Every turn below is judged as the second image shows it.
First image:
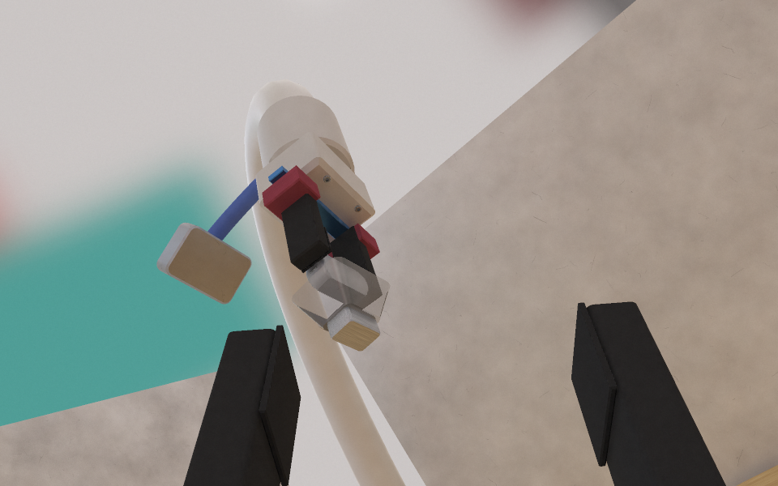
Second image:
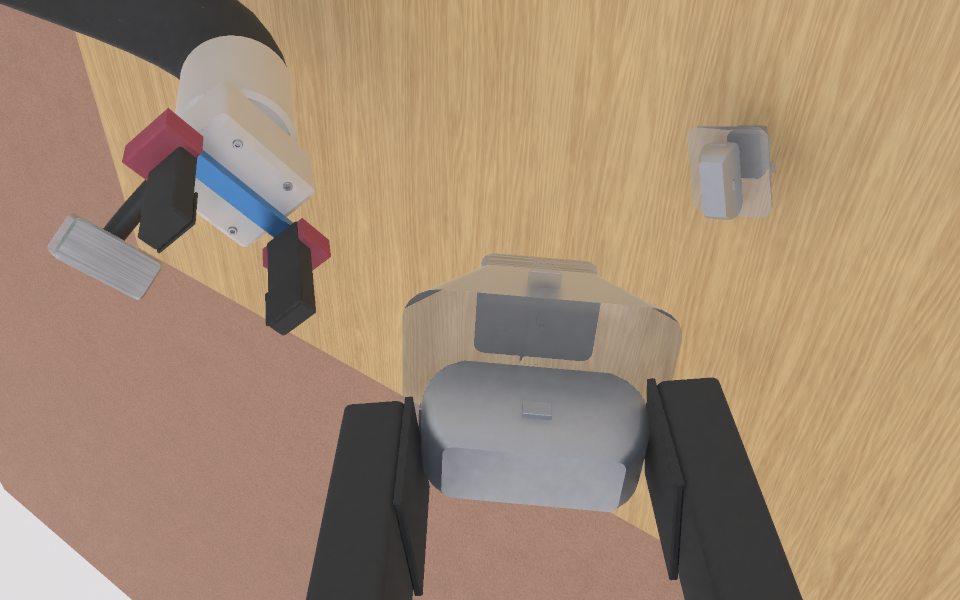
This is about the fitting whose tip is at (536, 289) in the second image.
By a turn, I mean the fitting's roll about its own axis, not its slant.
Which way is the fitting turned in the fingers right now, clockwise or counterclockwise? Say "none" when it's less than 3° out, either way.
Clockwise
